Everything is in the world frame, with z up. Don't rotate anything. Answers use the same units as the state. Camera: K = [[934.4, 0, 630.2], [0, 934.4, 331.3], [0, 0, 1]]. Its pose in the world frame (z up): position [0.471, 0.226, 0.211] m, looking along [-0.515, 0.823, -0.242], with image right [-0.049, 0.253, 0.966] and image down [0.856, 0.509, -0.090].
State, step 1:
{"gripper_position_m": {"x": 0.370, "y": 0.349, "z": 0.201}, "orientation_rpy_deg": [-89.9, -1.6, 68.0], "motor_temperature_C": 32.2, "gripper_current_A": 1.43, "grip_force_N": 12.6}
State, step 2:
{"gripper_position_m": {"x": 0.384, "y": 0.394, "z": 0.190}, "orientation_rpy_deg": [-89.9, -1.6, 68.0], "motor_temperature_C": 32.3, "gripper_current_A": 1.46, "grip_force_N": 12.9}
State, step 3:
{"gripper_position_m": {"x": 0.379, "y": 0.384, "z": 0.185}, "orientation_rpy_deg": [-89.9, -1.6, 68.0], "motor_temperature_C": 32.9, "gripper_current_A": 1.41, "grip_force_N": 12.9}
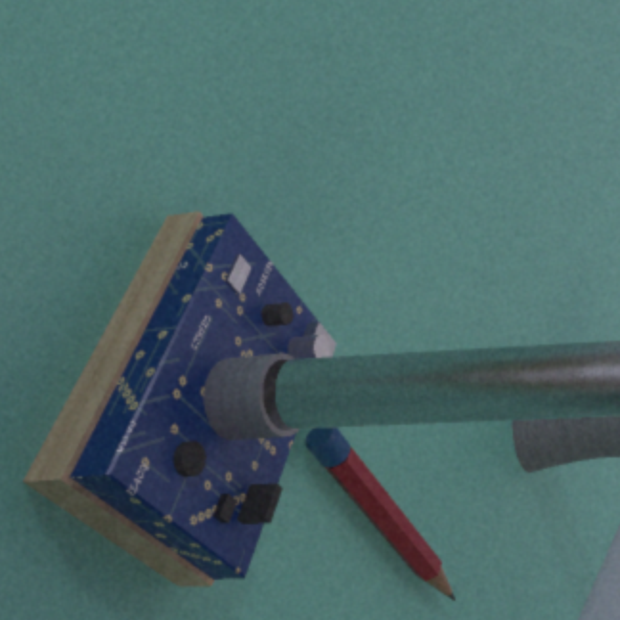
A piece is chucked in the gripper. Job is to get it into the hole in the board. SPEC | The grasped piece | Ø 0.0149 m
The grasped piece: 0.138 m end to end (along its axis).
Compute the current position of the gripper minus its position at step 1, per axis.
{"x": 0.009, "y": 0.035, "z": -0.016}
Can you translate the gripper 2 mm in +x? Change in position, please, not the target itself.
{"x": 0.002, "y": 0.000, "z": 0.000}
